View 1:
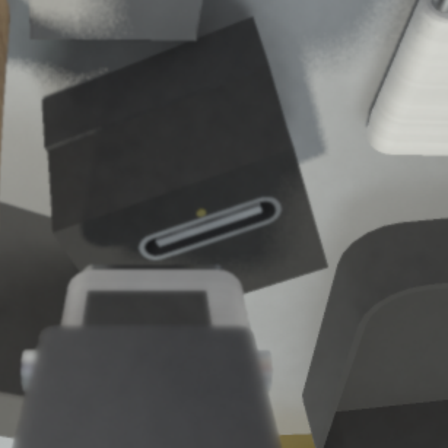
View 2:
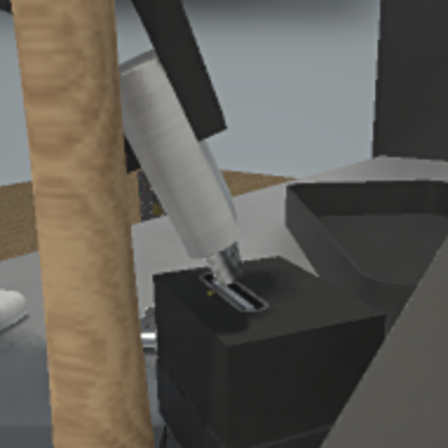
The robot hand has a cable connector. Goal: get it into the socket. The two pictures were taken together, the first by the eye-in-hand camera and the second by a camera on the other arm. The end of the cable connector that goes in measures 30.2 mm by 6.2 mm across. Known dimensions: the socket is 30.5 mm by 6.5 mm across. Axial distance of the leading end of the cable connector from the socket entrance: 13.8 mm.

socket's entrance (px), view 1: (209, 229)
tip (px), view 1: (154, 277)
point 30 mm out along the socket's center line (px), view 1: (233, 338)
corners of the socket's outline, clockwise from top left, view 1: (140, 242), (271, 197), (278, 216), (150, 259)
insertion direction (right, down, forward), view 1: [-0.11, -0.81, 0.58]
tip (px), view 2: (227, 256)
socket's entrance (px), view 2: (231, 290)
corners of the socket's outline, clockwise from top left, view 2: (199, 275), (220, 272), (268, 307), (244, 311)
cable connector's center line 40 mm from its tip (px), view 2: (149, 97)
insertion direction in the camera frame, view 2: [0.00, 0.95, 0.32]
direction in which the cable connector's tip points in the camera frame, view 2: [0.39, 0.82, 0.43]
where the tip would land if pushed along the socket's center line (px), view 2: (228, 310)
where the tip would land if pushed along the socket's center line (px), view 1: (146, 229)
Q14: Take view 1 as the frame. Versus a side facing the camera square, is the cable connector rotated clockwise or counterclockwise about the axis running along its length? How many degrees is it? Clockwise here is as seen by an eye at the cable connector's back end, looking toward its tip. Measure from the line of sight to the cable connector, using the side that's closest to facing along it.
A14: clockwise, 1°
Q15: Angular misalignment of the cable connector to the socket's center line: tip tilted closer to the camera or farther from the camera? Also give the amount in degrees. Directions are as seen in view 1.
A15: farther, 24°
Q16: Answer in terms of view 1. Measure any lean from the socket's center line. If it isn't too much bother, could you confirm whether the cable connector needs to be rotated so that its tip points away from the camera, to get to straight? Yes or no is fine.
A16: No
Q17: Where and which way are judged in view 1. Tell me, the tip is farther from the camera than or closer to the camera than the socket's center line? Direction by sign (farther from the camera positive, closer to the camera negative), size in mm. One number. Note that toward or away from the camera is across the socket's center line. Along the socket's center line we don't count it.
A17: -4
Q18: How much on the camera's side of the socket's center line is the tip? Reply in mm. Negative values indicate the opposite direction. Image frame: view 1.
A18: 4
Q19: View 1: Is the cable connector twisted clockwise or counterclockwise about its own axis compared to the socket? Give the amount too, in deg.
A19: clockwise, 22°
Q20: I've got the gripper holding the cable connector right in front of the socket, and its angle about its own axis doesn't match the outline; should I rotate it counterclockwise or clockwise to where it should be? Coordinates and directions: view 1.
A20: Rotate it 22° counterclockwise.
